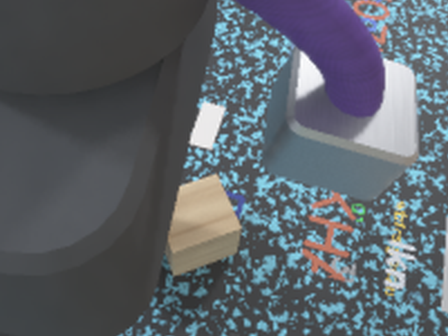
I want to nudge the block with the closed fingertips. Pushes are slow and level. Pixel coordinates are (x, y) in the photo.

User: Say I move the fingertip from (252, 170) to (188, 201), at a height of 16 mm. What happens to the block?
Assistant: It slides, and turns counterclockwise by about 50° (seen from above).
